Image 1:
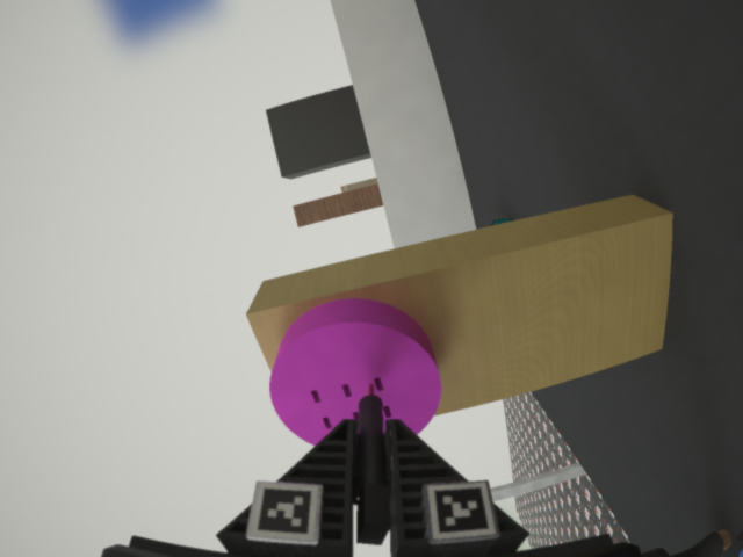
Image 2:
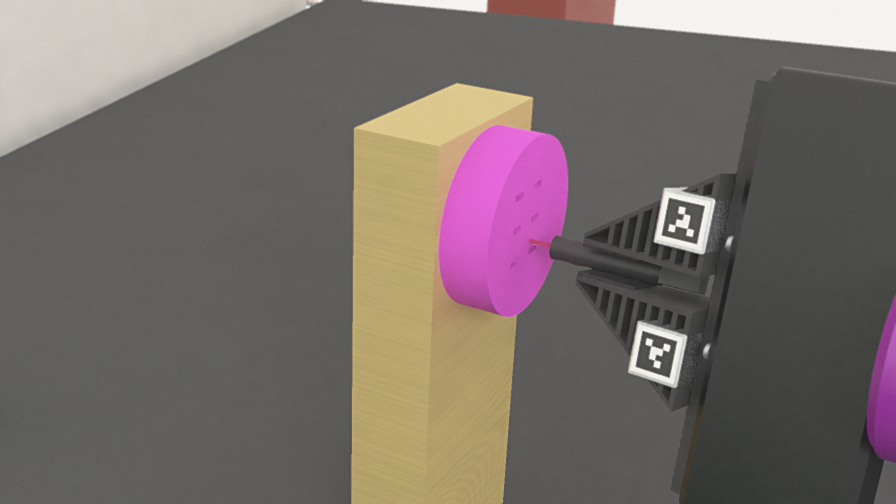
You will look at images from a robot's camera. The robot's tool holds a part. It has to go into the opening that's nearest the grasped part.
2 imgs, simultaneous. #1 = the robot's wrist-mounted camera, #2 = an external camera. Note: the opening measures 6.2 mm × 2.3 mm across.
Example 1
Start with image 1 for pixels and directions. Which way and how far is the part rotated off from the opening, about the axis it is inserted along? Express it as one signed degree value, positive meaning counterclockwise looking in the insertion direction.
-26.6°
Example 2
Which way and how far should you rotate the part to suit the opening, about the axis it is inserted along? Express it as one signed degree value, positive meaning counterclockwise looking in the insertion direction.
+26.6°
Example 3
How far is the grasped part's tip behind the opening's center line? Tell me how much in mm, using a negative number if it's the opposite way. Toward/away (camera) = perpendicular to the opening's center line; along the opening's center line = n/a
2.2
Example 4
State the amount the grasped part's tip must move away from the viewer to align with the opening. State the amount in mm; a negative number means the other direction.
-2.2
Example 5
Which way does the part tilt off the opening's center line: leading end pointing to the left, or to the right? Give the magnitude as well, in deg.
0.0°
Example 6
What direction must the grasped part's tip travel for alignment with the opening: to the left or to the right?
right
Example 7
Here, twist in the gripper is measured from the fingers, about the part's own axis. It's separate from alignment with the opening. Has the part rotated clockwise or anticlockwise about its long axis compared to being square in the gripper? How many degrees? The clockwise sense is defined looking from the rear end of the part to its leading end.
11.9° clockwise
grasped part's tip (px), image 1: [370, 389]
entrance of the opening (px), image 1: [378, 384]
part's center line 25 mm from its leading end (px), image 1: [371, 438]
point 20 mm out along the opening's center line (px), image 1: [380, 421]
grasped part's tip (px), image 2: [531, 241]
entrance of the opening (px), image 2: [532, 249]
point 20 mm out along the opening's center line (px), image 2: [585, 262]
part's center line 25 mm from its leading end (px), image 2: [598, 257]
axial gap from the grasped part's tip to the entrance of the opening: 0.2 mm
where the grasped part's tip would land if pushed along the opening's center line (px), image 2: [531, 241]
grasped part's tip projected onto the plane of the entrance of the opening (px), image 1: [370, 389]
